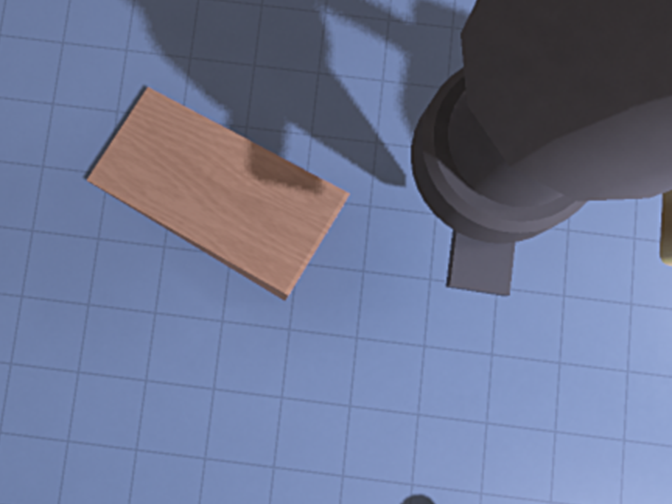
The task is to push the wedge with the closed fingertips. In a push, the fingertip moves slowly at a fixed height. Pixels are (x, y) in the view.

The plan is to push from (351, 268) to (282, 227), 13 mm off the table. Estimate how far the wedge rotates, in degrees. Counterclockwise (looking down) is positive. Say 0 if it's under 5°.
0
